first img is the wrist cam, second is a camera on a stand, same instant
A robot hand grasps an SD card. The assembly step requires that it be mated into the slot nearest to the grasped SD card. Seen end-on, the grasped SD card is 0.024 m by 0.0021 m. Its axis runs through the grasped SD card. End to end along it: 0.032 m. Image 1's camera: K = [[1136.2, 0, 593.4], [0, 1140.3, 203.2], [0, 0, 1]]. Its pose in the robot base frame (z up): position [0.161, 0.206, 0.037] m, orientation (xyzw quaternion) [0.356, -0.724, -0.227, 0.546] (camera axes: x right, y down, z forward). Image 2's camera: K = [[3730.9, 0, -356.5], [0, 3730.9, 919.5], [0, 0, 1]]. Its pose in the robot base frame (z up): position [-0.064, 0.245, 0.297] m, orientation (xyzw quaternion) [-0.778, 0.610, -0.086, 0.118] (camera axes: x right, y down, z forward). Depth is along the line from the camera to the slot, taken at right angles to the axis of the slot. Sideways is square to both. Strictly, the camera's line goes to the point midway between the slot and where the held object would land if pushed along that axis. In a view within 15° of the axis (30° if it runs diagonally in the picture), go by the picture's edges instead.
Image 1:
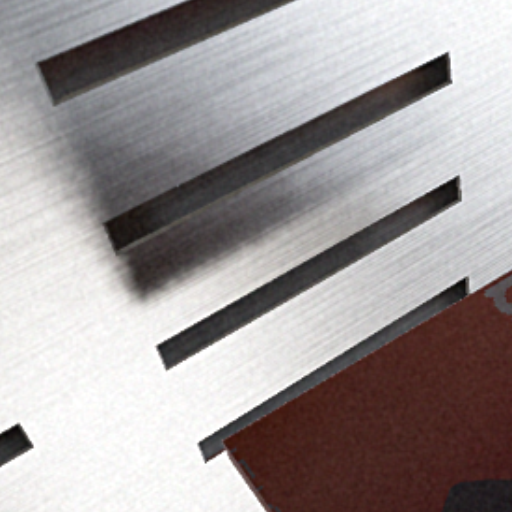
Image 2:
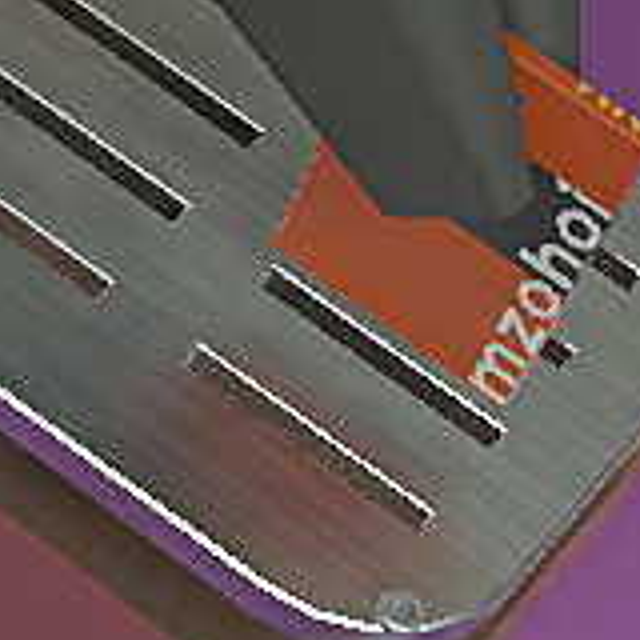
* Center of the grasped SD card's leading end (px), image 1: (381, 354)
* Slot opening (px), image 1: (321, 267)
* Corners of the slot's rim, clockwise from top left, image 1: (158, 346), (458, 177), (460, 200), (167, 368)
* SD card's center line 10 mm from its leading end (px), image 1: (464, 449)
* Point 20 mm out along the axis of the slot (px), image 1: (492, 454)
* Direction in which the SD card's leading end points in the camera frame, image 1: [-0.64, -0.55, 0.54]
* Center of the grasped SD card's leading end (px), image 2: (391, 320)
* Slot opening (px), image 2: (381, 356)
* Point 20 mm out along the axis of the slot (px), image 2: (461, 208)
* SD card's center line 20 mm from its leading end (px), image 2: (474, 160)
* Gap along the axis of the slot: 0.0074 m
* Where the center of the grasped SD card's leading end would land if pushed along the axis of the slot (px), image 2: (362, 372)
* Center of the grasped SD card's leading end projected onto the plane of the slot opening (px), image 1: (324, 291)
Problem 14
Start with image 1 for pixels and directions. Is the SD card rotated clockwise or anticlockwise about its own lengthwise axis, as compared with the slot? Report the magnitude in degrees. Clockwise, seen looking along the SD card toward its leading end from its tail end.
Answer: 1.0° clockwise
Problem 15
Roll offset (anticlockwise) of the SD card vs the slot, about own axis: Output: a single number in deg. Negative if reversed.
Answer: -1.0
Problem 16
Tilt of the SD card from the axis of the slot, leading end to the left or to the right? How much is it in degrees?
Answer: 0.5° right
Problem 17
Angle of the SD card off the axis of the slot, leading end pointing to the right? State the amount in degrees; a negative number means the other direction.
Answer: +0.5
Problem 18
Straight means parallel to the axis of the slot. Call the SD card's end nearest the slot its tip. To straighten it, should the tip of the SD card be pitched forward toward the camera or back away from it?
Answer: The tip should be pitched forward toward the camera.
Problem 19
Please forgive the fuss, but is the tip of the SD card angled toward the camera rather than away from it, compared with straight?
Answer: No
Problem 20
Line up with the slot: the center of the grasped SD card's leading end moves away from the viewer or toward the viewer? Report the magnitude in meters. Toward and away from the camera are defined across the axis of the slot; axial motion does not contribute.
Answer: 0.0025 m toward
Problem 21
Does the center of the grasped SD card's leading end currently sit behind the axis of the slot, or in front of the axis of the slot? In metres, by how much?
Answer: 0.0025 m behind
